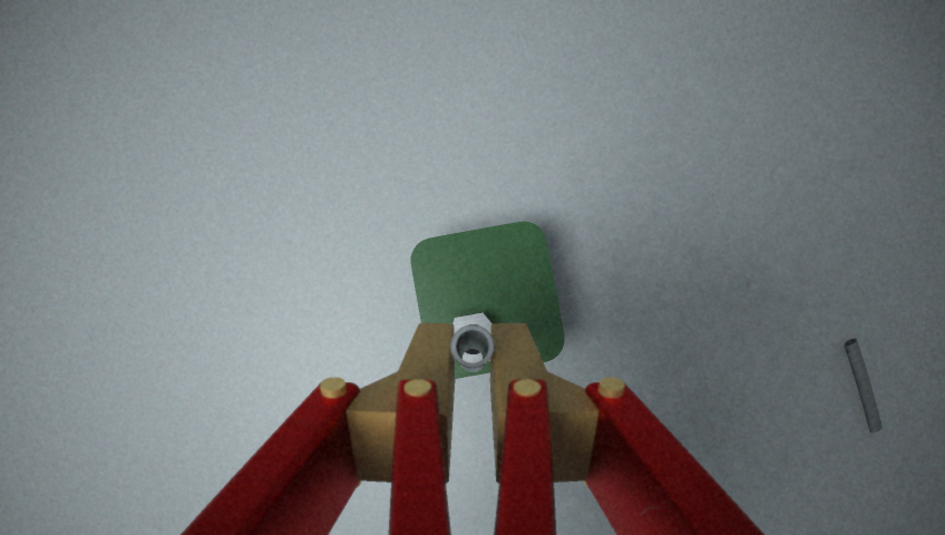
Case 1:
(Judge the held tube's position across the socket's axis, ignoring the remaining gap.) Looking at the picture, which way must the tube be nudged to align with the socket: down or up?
Up
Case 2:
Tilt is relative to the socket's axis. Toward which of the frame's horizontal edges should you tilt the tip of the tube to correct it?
Toward the top edge
